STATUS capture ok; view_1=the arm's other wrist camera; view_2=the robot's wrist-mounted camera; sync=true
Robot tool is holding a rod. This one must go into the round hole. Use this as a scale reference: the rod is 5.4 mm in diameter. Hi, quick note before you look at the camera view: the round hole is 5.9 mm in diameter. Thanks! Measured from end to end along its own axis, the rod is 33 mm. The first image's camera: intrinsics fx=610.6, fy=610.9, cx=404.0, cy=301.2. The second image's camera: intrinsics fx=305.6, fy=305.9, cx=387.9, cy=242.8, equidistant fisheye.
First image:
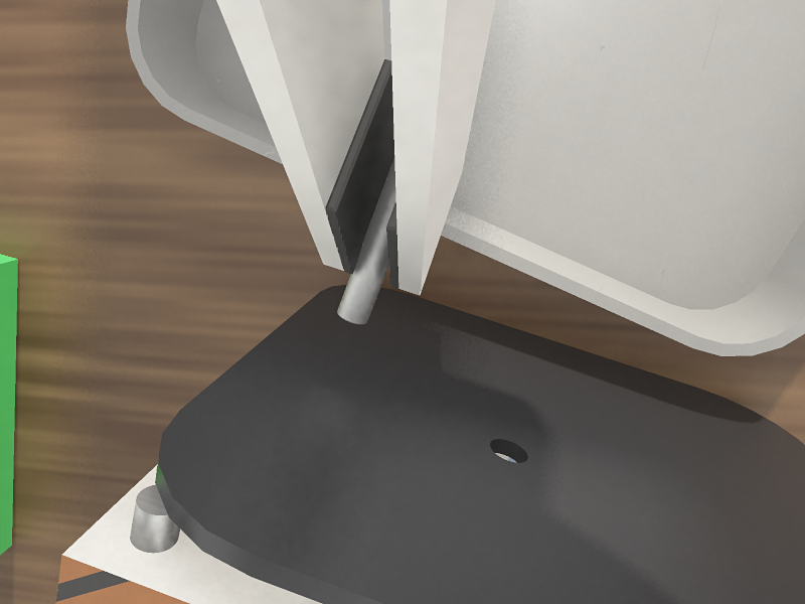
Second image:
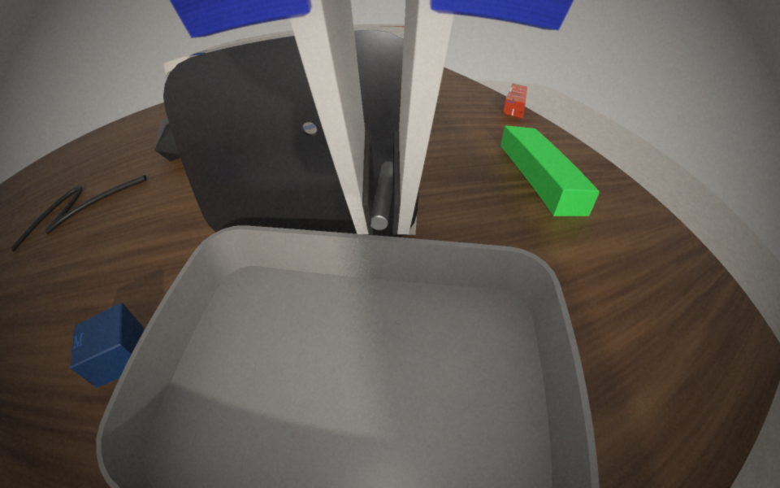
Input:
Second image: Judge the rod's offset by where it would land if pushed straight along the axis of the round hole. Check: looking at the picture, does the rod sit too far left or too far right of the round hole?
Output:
Too far right

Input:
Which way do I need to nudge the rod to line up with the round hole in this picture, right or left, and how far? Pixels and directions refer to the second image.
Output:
Left, 32.9 mm

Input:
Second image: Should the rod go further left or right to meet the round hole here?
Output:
left

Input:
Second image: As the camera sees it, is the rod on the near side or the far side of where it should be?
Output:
the far side

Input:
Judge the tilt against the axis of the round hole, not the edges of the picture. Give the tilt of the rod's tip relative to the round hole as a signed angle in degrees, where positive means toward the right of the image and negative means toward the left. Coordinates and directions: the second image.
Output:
+5°

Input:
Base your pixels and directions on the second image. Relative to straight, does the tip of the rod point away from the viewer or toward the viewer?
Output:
toward

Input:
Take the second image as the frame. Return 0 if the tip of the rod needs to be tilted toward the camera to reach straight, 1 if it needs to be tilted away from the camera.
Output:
1
